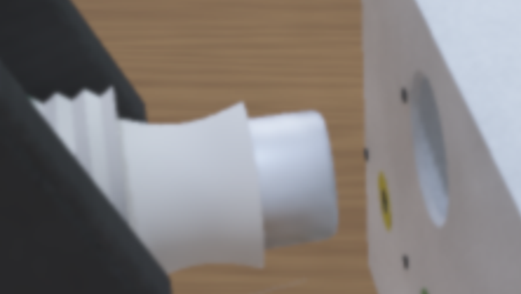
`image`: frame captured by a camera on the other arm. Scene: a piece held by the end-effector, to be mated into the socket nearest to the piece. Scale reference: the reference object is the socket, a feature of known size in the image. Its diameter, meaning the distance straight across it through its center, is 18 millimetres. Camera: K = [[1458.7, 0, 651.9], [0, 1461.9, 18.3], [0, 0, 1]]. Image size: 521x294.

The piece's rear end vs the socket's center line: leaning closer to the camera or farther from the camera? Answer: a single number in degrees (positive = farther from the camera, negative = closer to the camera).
0

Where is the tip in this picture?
(326, 173)

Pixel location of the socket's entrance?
(428, 147)

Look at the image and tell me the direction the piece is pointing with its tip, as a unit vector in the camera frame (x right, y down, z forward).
[0.93, -0.11, 0.35]

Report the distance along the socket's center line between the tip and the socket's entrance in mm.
12.6 mm

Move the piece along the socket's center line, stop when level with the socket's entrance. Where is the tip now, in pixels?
(427, 158)
